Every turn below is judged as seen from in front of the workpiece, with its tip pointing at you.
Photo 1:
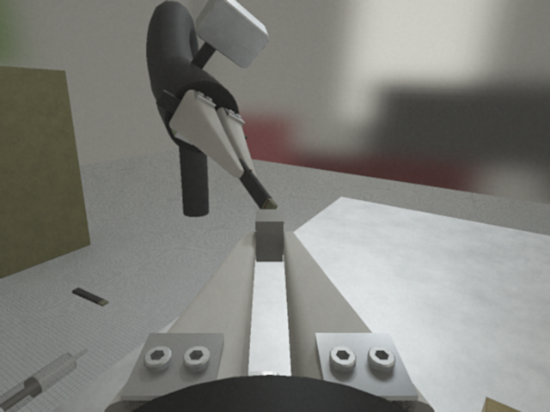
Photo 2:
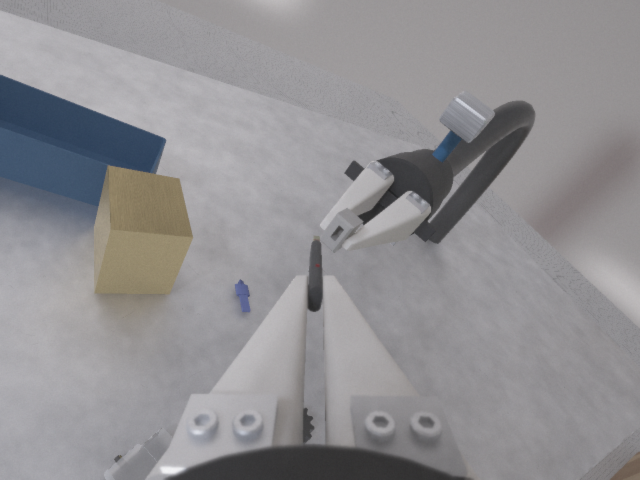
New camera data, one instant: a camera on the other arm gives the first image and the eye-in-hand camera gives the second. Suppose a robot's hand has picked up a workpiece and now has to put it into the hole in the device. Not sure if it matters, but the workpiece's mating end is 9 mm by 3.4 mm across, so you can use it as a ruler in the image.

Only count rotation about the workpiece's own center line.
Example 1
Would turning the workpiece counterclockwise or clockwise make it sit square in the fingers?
Clockwise
